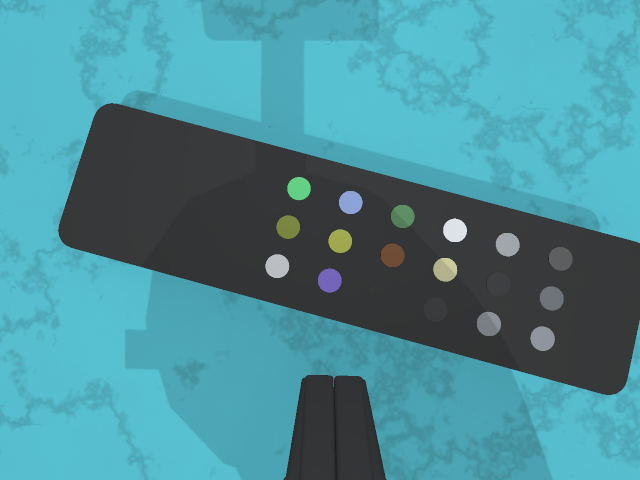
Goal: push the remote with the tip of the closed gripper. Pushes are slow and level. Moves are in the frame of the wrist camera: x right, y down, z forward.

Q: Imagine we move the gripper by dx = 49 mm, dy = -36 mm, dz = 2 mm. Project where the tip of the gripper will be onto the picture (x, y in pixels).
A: (489, 280)

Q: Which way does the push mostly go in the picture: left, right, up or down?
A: right

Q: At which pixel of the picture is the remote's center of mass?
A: (350, 246)

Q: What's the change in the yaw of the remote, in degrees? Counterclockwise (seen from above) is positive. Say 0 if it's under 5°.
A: 20

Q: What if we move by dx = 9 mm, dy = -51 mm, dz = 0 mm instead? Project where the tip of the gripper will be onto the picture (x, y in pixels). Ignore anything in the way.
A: (360, 234)

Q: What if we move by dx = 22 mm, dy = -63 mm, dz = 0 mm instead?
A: (405, 192)

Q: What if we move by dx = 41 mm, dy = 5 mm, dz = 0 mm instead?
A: (468, 417)
